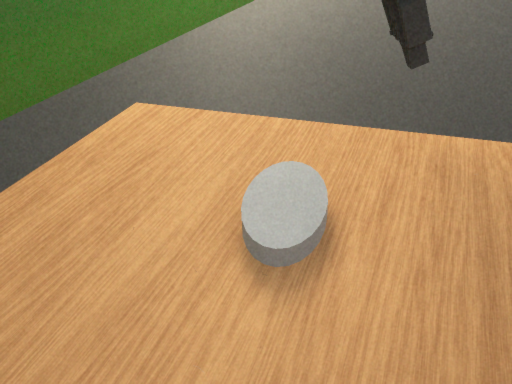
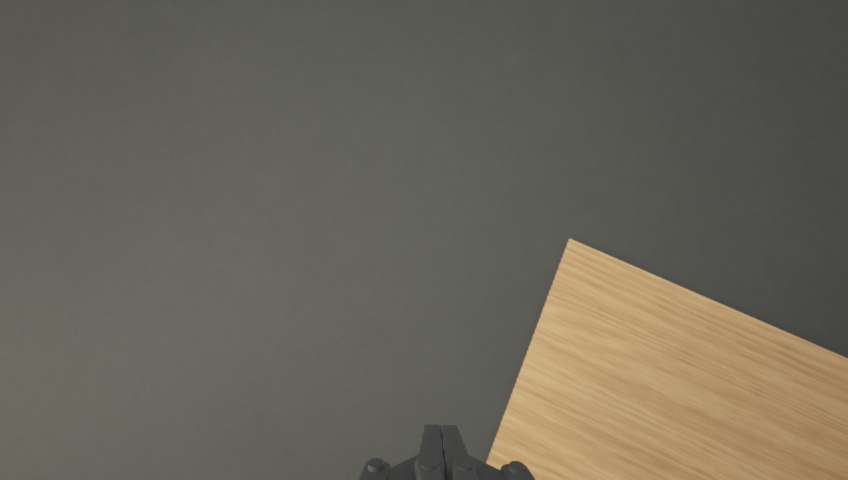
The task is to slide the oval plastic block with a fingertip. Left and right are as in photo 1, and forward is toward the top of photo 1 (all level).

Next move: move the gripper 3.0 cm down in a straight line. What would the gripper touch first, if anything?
Nothing
